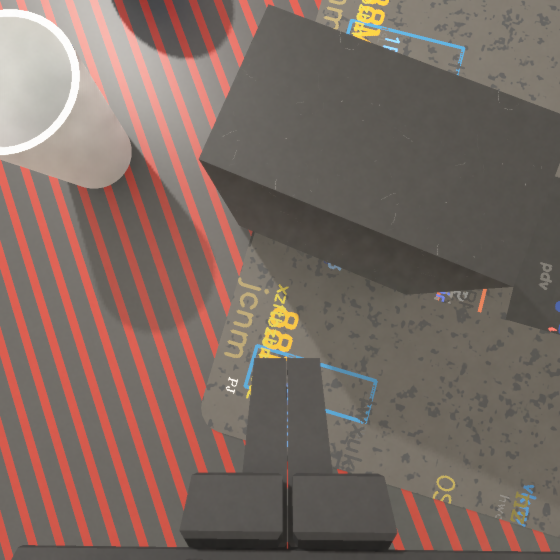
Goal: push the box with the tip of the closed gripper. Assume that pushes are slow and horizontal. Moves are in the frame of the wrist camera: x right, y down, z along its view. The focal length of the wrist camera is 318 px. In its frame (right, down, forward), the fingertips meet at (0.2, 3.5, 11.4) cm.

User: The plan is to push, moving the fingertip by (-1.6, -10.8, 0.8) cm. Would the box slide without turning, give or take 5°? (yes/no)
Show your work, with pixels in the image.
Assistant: The push goes from (286, 376) to (244, 88).
In the image, it goes mostly up.
The center of mass is at (355, 188). Projected to the push's height, it's at (381, 147).
The push's line passes left of the center of mass.
Pushing up, left of the center of mass, turns it clockwise.
Answer: no

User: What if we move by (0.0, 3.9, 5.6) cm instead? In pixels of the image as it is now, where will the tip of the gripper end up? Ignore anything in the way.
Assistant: (284, 417)

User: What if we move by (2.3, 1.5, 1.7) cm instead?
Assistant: (342, 400)
